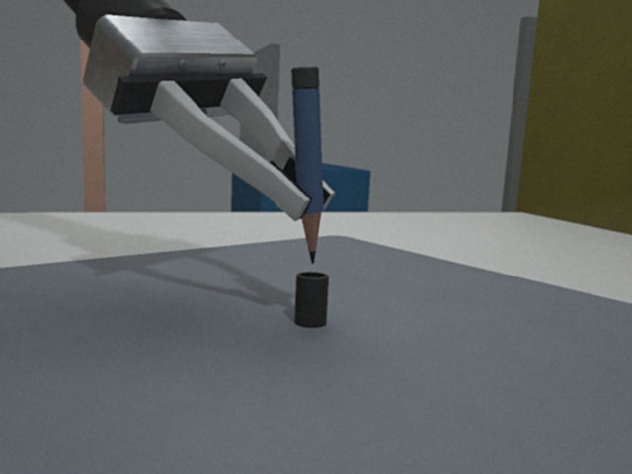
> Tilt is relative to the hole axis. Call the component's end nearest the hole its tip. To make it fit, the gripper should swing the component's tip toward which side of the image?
Left
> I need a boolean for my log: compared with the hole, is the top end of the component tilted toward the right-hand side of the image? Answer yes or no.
no
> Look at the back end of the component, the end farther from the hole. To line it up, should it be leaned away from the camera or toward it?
Away
